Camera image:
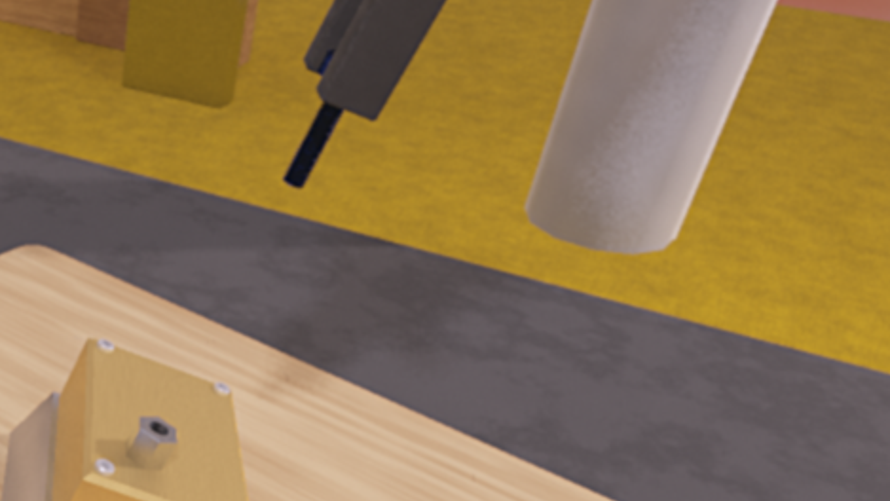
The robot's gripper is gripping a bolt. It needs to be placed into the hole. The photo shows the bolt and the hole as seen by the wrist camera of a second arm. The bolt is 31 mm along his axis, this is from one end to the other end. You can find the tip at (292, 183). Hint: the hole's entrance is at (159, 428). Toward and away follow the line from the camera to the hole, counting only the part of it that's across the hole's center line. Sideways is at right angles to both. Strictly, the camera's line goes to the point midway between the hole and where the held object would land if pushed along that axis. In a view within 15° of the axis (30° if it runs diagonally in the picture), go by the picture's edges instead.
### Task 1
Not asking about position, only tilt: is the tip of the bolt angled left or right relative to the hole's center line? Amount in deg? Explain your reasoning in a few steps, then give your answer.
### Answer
Tip at (292, 183)
10 mm back along its center line: (312, 145)
If it were straight, that would be at (313, 146)
The difference has a component of 1.0 px left
At about 4.16 px/mm, that's 1.0 / 4.16 = 0.2 mm
Its back end leans asin(0.2 / 10) = 1° that way, so its tip points right
Answer: 1 degree right
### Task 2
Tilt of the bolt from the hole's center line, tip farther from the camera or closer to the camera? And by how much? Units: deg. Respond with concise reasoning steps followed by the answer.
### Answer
If it were straight, the bolt would be seen about 74° from end-on
It's seen about 74° from end-on
Its back end leans 74 - 74 = 0°
Answer: 0 degrees
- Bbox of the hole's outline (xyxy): [148, 421, 169, 435]
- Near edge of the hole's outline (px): (156, 433)
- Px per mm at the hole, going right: 3.5
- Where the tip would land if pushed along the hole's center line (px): (156, 427)
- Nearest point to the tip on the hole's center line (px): (296, 184)
